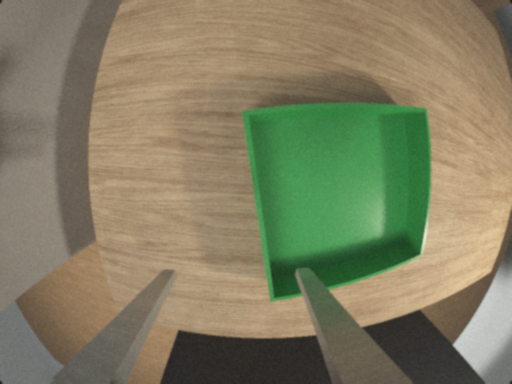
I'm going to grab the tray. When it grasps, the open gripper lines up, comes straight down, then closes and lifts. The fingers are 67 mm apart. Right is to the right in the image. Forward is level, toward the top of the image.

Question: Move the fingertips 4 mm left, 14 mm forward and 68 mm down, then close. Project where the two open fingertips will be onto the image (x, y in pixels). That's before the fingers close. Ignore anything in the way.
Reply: (195, 214) and (274, 212)

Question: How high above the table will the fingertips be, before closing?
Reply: 15 mm

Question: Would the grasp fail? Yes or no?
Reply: No
